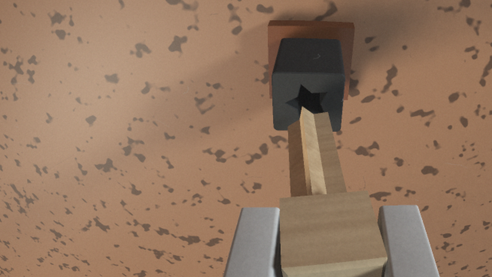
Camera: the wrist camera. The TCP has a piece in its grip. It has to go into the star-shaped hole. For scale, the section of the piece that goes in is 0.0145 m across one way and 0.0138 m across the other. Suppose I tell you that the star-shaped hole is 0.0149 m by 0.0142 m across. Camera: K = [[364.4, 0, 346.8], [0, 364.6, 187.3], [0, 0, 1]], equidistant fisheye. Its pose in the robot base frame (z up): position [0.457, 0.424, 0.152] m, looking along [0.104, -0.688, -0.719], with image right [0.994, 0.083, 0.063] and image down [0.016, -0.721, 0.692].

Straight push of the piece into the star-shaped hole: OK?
No. Tilt the piece's rear end 5° left and 5° away from the camera, pivoting on its tip. Roll it 3° clockwise, as seen from its rear end. Shift the piece 1 mm left and 4 mm towards the camera. Then guide it straight in.
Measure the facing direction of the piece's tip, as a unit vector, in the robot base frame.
[-0.08, -0.08, -0.99]
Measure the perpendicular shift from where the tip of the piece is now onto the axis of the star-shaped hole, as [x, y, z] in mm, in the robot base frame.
[-1.1, 3.9, 0.0]
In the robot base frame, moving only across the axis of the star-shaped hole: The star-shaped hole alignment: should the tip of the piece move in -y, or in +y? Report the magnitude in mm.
4 mm +y
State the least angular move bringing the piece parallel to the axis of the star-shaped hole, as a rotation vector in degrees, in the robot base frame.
[5, -5, 0]
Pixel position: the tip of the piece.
(310, 124)
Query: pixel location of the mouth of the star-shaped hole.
(307, 103)
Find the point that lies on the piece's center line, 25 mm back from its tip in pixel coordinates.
(316, 167)
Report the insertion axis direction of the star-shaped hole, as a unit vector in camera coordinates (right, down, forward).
[-0.06, -0.69, 0.72]
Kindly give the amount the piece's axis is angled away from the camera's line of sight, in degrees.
29
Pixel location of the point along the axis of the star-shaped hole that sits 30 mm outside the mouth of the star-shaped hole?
(305, 157)
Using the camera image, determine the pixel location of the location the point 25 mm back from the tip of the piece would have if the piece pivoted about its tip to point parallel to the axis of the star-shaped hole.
(308, 173)
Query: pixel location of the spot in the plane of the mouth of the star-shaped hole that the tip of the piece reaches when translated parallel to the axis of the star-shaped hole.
(310, 113)
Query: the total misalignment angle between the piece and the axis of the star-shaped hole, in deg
7
